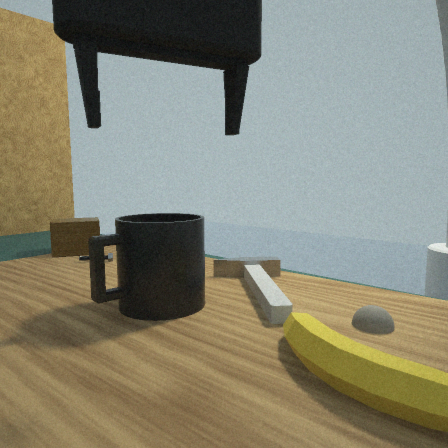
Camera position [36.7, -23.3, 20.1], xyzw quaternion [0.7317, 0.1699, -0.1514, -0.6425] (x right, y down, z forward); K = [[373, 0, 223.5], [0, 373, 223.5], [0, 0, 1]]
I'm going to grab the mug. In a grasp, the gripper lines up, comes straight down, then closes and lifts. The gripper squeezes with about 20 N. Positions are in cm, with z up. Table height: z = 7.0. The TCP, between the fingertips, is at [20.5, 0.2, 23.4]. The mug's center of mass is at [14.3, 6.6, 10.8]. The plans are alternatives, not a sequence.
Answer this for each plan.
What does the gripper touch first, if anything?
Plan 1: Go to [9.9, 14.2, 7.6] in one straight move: The mug
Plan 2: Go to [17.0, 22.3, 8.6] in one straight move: The mug
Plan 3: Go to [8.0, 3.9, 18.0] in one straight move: Nothing
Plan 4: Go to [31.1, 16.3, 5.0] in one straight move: The hammer
